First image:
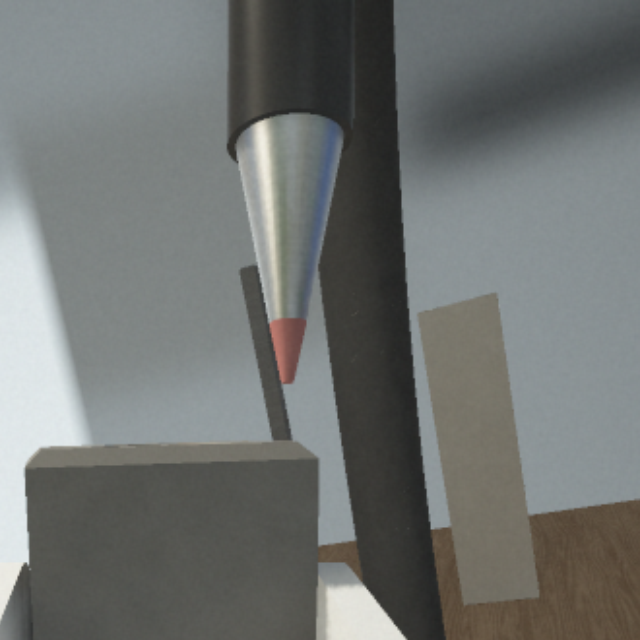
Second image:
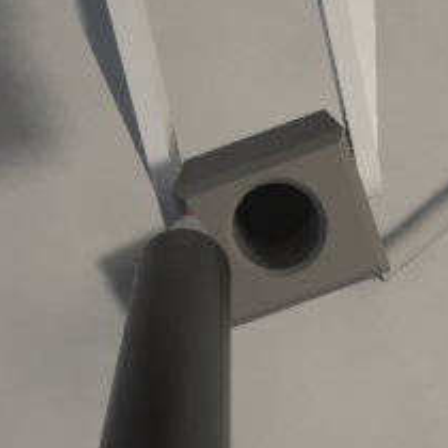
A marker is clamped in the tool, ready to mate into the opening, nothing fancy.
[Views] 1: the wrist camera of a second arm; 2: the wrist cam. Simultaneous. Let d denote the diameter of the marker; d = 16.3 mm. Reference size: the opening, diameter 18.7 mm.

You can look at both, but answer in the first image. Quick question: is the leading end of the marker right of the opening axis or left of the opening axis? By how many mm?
17.0 mm right
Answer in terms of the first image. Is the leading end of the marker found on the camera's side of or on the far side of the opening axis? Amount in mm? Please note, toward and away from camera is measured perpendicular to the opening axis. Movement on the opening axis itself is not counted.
6.4 mm to the camera's side
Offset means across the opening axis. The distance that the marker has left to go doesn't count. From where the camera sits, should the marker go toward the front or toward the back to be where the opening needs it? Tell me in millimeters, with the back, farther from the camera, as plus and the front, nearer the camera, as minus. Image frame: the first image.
+6.4 mm
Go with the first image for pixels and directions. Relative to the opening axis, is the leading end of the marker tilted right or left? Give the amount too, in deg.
1 deg left
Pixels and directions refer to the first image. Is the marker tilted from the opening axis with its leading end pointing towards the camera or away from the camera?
towards
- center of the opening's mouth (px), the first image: [164, 444]
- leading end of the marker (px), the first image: [287, 382]
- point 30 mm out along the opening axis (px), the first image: [160, 223]
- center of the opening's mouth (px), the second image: [276, 227]
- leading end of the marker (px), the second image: [190, 213]
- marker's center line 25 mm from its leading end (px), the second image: [185, 259]
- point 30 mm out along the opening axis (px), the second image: [282, 258]
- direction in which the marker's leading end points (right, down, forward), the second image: [-0.08, -0.48, 0.88]
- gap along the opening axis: 7.7 mm
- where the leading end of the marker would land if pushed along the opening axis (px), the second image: [191, 207]
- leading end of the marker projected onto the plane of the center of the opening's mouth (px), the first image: [287, 441]
